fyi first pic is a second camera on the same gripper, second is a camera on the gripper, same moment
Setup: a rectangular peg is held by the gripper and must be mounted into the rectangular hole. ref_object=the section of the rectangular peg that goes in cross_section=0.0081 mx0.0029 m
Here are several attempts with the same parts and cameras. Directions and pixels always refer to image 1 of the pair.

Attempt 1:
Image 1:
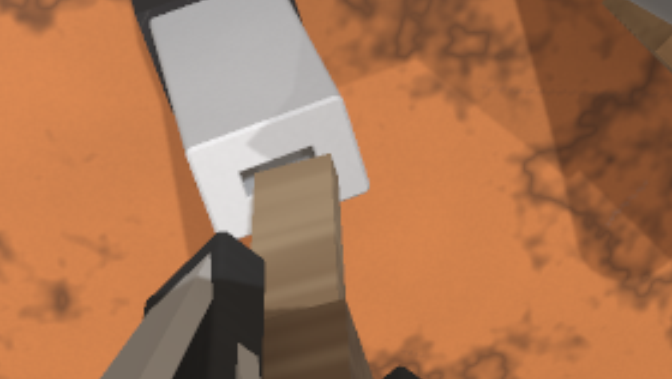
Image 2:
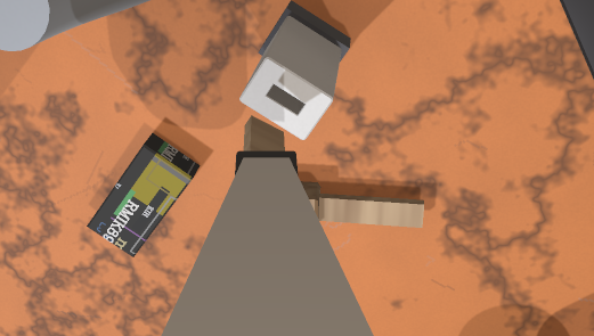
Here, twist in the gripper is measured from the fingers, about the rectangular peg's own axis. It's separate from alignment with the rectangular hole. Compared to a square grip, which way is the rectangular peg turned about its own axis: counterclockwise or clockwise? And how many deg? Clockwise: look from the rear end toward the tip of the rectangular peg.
Clockwise, 31 degrees
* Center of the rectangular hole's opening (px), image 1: [280, 172]
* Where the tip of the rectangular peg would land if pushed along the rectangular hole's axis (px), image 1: [279, 134]

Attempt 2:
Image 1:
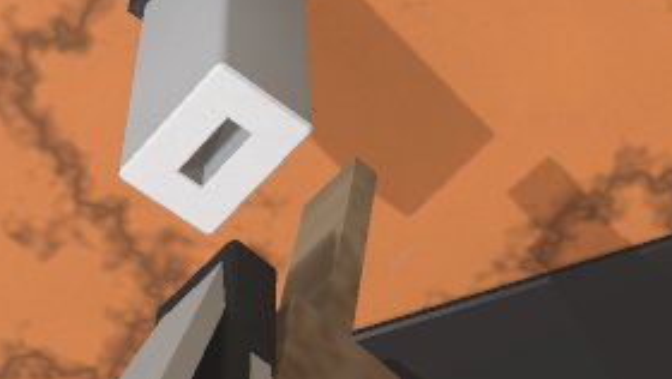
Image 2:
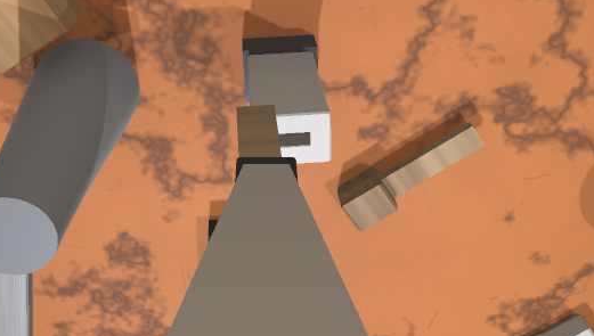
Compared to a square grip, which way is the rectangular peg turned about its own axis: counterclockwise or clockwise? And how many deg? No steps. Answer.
Counterclockwise, 1 degree
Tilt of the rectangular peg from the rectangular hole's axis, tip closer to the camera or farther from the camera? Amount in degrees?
Farther, 5 degrees
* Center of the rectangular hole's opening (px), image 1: [215, 153]
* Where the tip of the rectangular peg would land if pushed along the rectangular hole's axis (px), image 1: [337, 158]

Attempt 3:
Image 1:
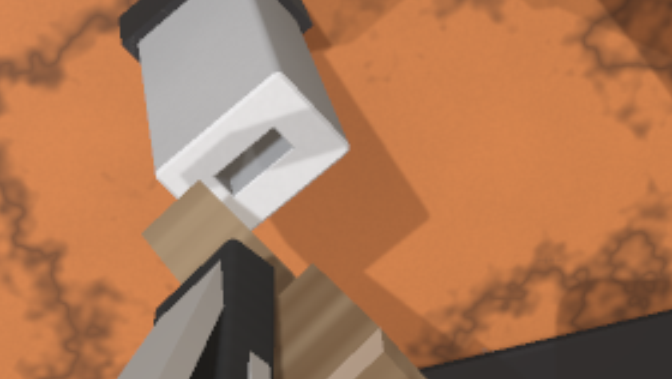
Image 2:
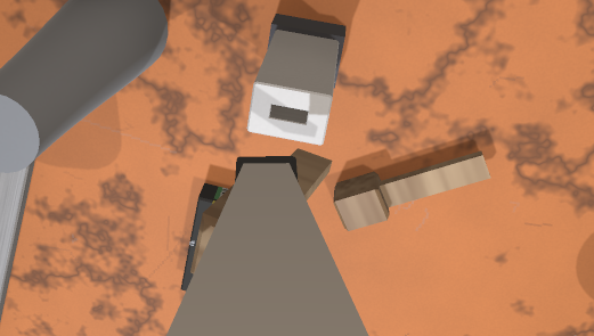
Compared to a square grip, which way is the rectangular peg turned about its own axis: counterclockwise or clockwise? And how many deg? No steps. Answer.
Clockwise, 9 degrees
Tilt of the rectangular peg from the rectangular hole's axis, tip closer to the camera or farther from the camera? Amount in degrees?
Farther, 3 degrees
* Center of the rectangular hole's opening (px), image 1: [253, 162]
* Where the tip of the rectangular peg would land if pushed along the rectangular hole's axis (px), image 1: [172, 173]

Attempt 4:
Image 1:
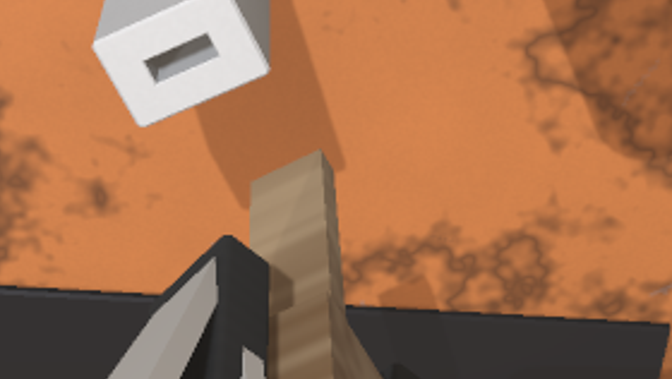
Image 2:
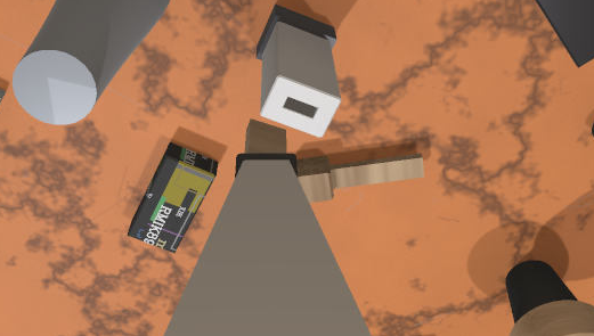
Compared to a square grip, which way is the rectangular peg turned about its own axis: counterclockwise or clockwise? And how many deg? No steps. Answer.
Clockwise, 20 degrees
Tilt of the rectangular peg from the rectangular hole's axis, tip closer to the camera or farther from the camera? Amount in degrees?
0 degrees
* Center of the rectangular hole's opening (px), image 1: [181, 59]
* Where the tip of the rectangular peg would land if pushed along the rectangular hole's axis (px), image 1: [288, 59]
